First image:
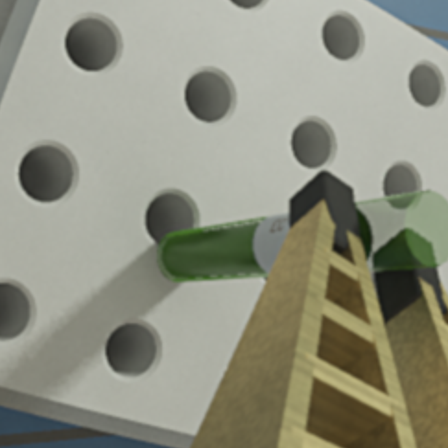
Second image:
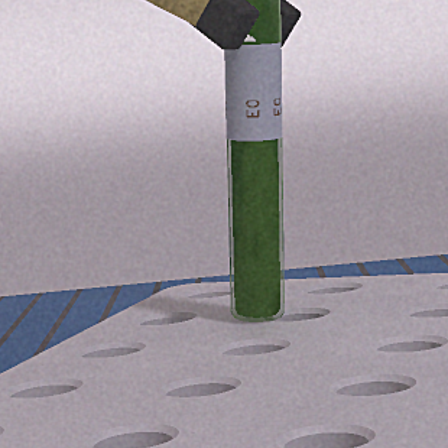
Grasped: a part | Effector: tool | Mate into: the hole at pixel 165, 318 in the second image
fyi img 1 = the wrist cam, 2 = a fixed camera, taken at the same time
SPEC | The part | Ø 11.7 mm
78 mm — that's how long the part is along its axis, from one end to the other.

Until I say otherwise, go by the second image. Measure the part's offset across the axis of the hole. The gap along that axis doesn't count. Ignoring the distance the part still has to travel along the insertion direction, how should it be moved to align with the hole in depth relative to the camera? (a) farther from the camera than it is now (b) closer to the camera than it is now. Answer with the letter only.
a
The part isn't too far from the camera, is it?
No, it isn't.
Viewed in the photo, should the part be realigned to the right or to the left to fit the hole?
Left
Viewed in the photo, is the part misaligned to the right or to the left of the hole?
Right
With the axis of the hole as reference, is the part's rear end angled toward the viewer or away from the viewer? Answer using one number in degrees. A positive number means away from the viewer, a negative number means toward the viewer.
-5
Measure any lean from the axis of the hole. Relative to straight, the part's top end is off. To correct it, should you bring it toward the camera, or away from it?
away
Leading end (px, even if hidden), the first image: [177, 257]
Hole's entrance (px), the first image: [132, 350]
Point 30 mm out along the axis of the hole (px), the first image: [191, 369]
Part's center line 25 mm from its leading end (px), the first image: [238, 250]
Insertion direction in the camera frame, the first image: [-0.51, -0.01, 0.86]
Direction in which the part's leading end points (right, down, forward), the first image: [-0.58, 0.06, 0.81]
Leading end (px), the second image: [257, 315]
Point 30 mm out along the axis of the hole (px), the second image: [151, 186]
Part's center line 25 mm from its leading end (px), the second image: [255, 202]
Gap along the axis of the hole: 1 mm
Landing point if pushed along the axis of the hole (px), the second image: [258, 318]
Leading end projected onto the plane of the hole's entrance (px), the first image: [175, 256]
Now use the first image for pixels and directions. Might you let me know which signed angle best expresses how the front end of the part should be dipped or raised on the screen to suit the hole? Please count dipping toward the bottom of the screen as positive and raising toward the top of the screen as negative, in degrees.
-5°
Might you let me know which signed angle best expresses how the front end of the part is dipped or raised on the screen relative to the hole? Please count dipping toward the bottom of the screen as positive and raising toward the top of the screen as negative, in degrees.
+5°
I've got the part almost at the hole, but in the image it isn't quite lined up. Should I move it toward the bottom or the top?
bottom
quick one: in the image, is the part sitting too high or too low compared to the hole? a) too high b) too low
a
